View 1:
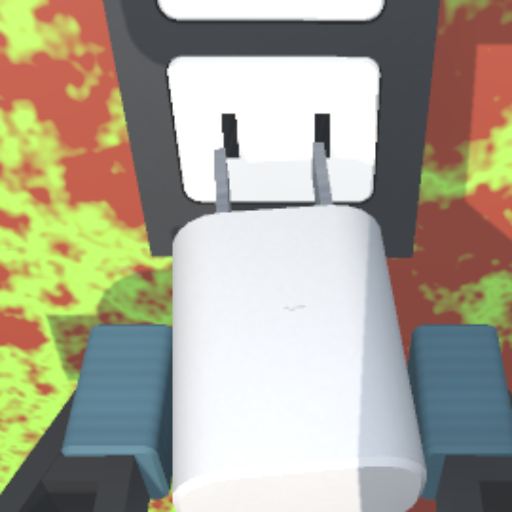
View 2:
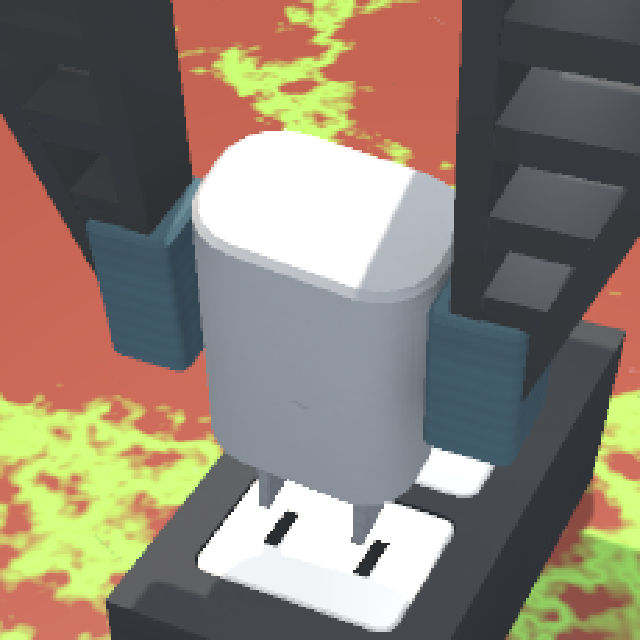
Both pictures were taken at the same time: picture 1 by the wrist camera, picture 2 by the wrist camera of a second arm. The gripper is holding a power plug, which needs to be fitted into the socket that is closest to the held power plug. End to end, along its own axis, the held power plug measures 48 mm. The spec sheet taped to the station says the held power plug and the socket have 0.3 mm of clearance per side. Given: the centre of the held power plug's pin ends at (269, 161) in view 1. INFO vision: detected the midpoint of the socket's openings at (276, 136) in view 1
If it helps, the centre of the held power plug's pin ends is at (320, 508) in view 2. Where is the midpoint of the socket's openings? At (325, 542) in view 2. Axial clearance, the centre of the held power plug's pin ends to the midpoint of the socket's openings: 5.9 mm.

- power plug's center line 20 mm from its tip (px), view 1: (280, 280)
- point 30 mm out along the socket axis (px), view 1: (264, 275)
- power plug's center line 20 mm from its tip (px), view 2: (323, 405)
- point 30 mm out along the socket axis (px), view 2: (330, 342)
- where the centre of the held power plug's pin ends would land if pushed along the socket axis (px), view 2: (320, 543)
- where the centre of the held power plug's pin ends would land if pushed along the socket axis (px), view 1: (271, 138)
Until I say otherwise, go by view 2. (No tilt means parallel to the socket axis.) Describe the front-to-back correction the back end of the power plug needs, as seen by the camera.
Leaning away from the camera
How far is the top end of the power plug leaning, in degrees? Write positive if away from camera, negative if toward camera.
-14°
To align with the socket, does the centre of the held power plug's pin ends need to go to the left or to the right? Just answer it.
right
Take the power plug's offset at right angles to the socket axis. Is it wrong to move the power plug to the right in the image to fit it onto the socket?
No
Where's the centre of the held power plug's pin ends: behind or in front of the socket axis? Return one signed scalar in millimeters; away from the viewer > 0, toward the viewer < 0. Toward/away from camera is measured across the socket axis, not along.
-0.1
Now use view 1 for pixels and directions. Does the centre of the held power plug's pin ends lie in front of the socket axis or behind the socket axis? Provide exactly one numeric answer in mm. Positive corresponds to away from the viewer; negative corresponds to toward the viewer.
0.4
